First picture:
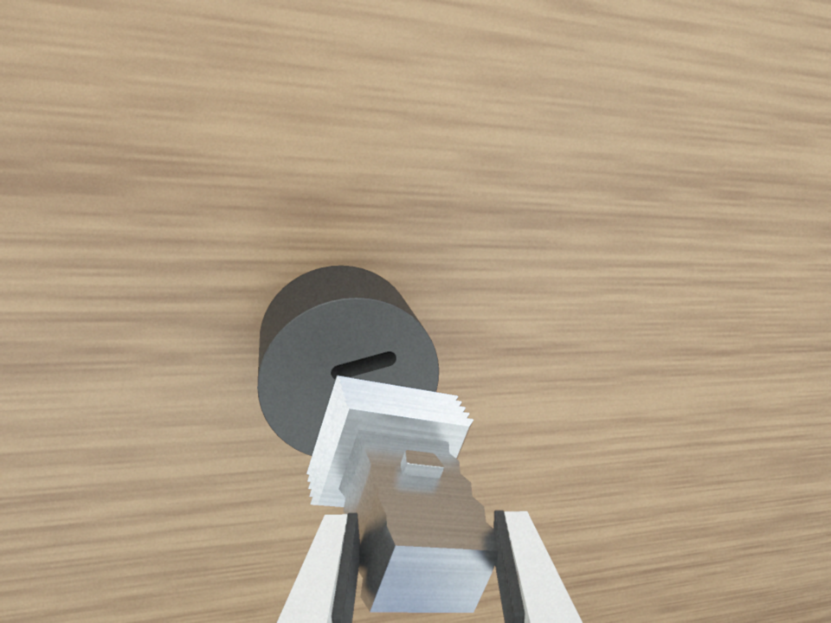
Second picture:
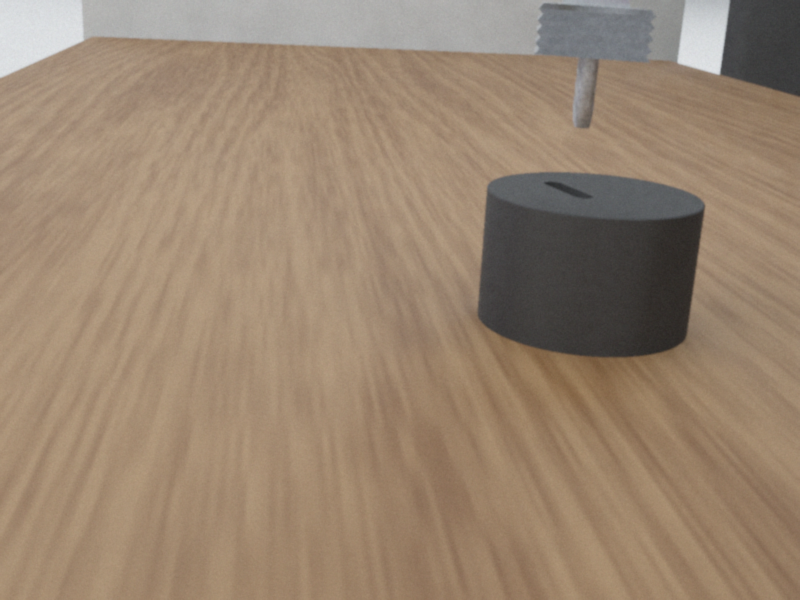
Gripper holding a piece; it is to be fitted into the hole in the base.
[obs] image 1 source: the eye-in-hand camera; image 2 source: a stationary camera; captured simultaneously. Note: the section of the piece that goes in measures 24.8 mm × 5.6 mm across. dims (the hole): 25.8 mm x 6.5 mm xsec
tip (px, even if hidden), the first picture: (370, 398)
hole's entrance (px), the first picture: (364, 365)
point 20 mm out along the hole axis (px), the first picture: (373, 391)
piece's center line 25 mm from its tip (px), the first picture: (385, 440)
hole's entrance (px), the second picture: (567, 189)
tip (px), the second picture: (581, 124)
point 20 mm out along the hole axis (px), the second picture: (574, 129)
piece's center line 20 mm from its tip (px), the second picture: (588, 60)
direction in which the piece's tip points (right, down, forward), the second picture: [-0.07, 0.96, 0.29]
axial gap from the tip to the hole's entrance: 2.18 cm
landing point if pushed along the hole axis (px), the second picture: (574, 190)
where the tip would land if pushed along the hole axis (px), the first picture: (360, 369)

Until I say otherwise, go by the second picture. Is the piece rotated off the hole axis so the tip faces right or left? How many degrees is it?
0.7° left

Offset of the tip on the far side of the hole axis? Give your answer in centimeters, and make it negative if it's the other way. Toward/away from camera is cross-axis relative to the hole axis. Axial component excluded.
-0.08

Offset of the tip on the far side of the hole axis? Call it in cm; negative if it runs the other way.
-0.08

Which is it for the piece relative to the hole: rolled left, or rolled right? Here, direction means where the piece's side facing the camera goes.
left

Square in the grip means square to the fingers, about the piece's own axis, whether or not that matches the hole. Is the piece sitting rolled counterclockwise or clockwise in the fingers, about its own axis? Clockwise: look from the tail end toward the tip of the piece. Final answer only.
clockwise
